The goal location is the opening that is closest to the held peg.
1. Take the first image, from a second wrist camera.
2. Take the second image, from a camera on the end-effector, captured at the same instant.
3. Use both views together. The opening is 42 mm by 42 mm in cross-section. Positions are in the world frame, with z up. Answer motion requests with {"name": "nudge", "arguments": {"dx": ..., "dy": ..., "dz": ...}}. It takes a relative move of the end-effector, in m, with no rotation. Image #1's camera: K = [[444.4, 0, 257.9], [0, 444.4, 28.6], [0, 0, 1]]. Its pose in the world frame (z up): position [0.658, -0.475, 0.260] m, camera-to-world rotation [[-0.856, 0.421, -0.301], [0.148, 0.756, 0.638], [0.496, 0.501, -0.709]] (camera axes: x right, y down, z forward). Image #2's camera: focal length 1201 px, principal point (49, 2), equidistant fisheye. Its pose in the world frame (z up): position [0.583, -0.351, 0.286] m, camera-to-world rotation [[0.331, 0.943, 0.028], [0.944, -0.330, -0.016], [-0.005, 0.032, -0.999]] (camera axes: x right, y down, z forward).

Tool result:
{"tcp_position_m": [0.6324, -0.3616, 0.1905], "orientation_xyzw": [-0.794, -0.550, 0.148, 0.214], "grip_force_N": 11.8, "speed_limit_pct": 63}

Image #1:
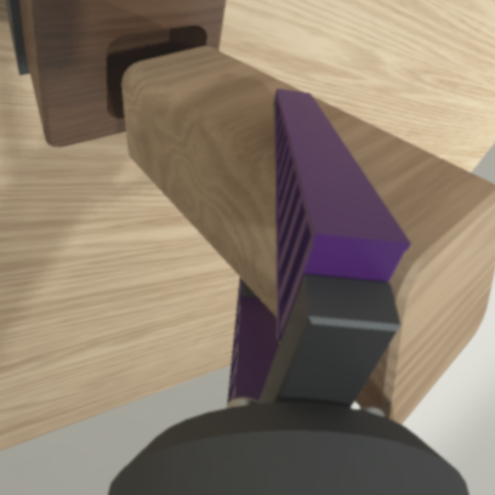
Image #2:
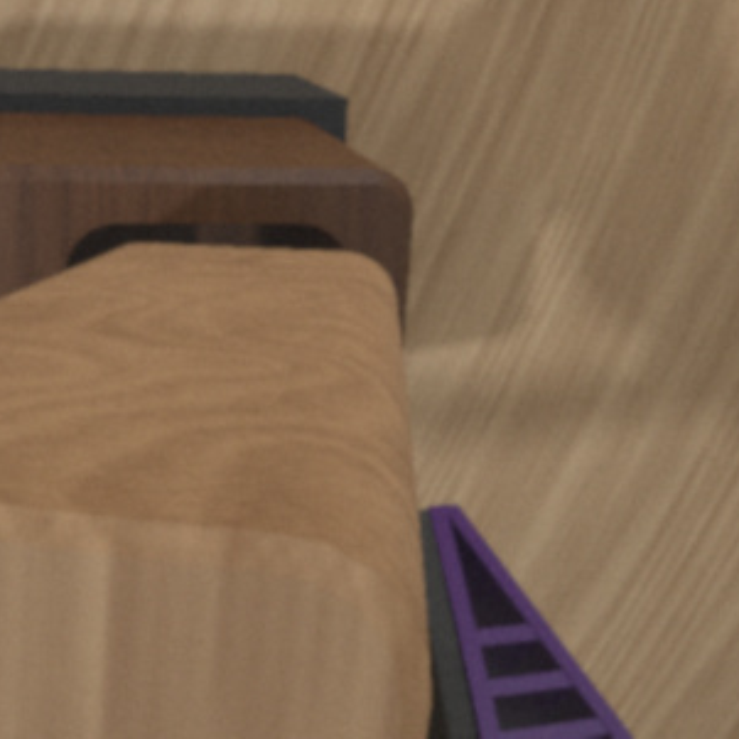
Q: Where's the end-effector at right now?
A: [0.6324, -0.3616, 0.1905]
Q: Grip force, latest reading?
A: 11.8 N
